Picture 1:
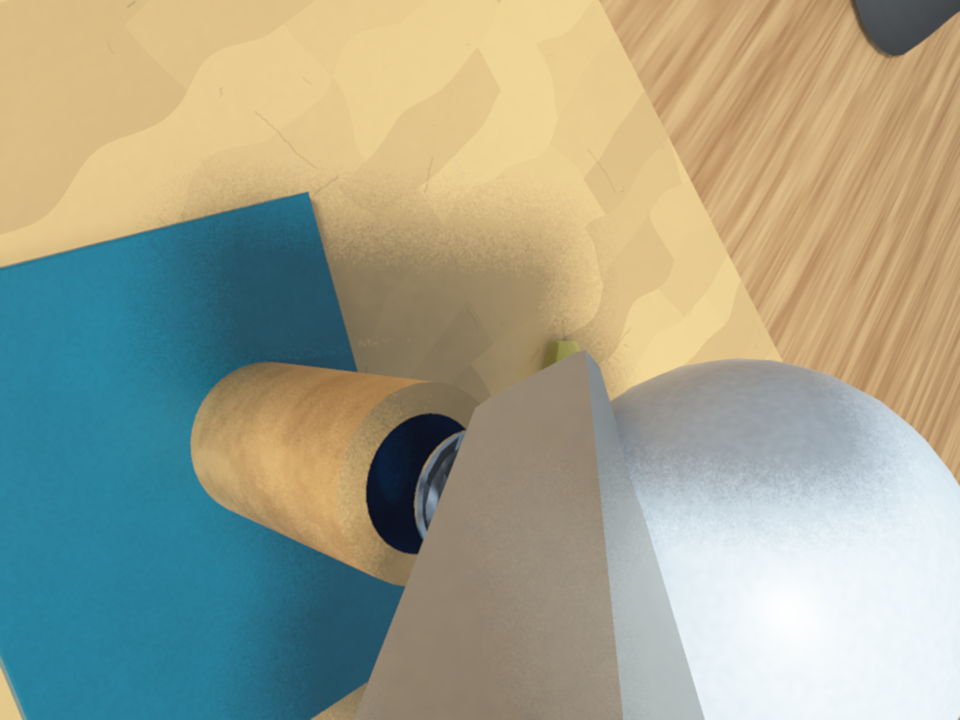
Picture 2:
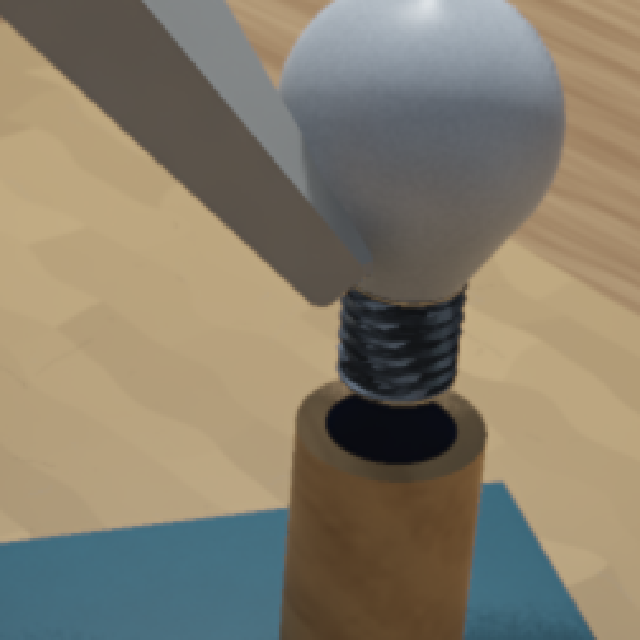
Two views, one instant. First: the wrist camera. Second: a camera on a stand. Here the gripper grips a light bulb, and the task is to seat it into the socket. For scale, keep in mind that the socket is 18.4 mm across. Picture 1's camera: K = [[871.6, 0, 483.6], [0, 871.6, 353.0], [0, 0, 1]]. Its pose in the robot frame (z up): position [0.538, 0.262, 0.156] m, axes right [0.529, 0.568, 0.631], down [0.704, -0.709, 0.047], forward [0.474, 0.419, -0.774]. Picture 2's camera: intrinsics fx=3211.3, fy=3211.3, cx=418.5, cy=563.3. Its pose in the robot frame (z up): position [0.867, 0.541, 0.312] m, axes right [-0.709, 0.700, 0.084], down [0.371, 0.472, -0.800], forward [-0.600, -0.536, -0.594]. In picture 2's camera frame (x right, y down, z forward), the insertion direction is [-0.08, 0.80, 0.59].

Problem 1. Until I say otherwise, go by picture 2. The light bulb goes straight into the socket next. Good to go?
Yes. It's lined up and straight, so push it straight in.
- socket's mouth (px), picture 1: [426, 483]
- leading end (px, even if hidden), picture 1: [467, 495]
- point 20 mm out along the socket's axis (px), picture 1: [530, 513]
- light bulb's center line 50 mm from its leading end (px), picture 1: [866, 608]
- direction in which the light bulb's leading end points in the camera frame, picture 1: [-0.63, -0.05, 0.77]
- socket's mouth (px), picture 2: [391, 426]
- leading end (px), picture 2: [396, 374]
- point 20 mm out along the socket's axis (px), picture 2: [403, 302]
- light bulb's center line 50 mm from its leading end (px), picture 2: [427, 43]
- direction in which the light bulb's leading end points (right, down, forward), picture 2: [-0.08, 0.80, 0.60]
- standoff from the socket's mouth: 8.6 mm
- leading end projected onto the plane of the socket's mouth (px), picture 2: [391, 426]
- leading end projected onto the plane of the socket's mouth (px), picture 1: [426, 484]
